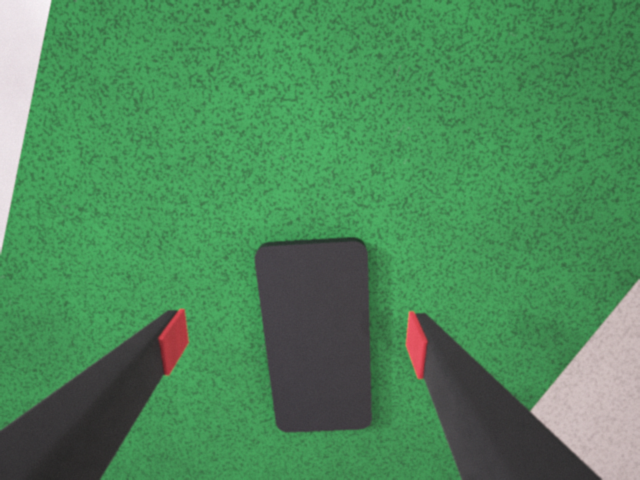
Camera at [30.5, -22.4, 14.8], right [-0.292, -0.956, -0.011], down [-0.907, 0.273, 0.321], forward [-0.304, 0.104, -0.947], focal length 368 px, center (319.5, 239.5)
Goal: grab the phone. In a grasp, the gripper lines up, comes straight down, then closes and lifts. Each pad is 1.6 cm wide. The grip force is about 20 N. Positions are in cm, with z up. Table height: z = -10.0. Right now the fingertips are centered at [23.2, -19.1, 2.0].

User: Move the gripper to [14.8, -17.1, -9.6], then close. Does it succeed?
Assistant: Yes.
